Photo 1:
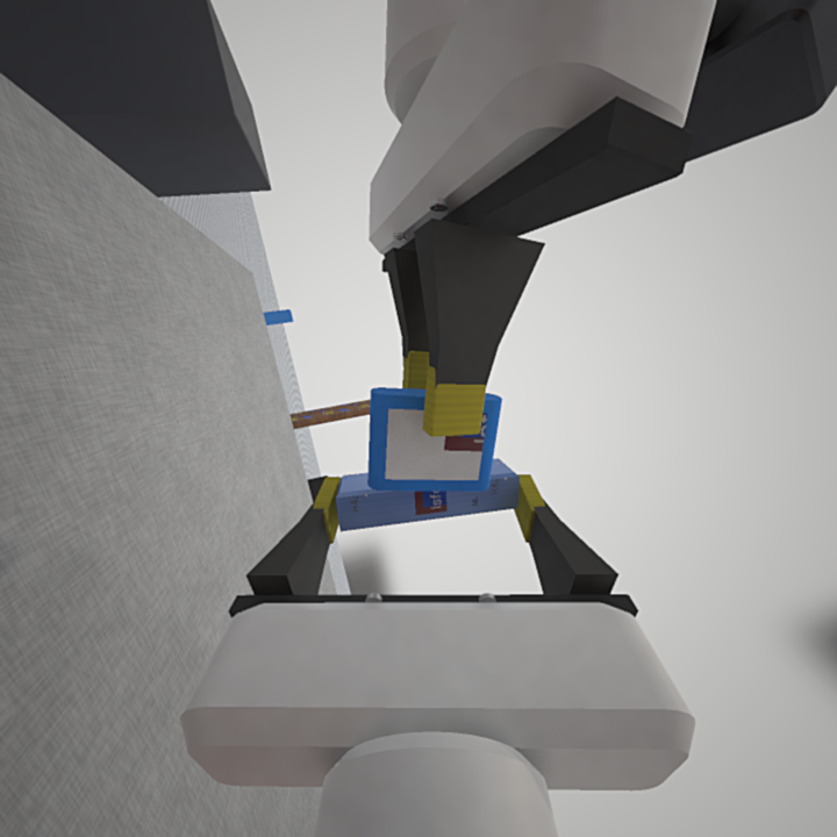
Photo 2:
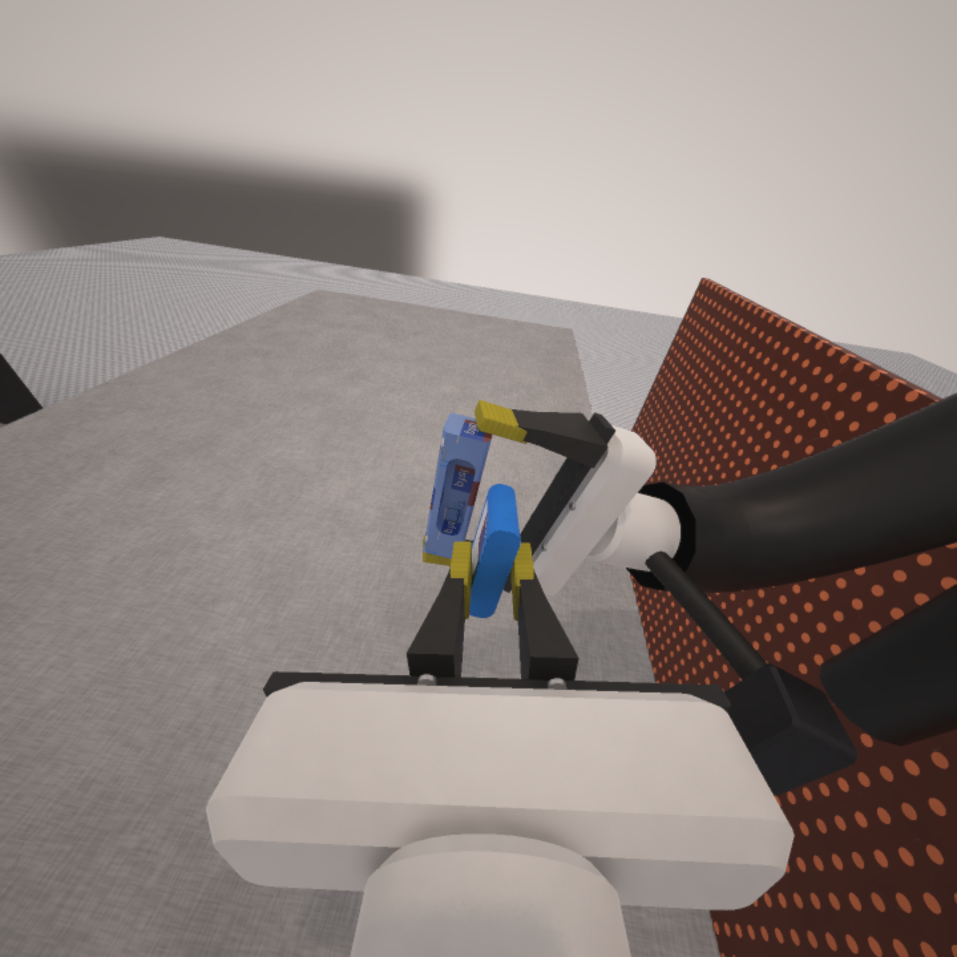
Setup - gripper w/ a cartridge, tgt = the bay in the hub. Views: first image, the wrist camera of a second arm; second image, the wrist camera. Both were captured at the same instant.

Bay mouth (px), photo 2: [454, 500]
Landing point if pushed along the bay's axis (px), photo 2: [492, 518]
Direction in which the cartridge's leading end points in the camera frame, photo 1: [-0.07, 0.96, 0.28]
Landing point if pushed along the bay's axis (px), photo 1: [429, 495]
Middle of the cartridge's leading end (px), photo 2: [491, 525]
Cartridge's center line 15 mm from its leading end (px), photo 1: [432, 448]
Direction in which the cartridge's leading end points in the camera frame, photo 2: [0.04, -0.47, 0.88]
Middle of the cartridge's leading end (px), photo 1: [428, 482]
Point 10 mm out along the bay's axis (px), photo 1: [432, 454]
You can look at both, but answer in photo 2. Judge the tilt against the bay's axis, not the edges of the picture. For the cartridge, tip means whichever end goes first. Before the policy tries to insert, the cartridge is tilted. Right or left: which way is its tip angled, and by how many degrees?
Left, 4 degrees
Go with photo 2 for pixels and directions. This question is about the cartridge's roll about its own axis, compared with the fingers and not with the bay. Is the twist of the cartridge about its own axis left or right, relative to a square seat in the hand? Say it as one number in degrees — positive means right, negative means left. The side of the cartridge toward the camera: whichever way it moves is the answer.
14
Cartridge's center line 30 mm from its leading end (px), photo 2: [491, 565]
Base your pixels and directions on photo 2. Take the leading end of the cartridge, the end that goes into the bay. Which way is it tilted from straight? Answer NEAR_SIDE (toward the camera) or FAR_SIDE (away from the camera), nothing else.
FAR_SIDE
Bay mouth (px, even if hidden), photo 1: [433, 473]
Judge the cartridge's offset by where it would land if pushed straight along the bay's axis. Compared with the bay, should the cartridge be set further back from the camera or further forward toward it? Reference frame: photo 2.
Further forward
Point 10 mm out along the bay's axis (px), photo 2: [450, 512]
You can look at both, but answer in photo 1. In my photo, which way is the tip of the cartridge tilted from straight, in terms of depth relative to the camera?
Away from the camera
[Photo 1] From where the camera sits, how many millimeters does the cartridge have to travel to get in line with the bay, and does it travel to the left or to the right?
2 mm, to the right
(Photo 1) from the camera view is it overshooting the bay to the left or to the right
to the left
